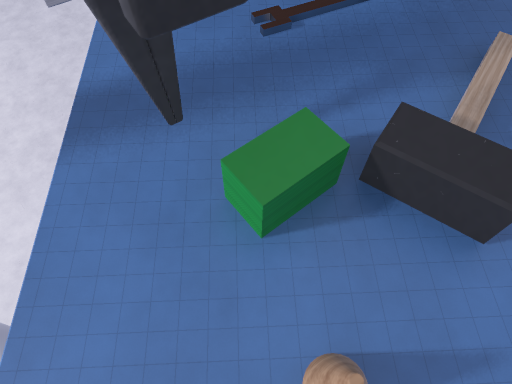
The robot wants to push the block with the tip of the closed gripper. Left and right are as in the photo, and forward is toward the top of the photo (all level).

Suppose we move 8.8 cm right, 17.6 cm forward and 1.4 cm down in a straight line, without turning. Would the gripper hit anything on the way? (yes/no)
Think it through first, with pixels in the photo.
Path of the gripper's tip: (176, 122) to (275, 9)
Height above the table: 4.1 cm to 2.7 cm
Nothing is in the way.
Answer: no
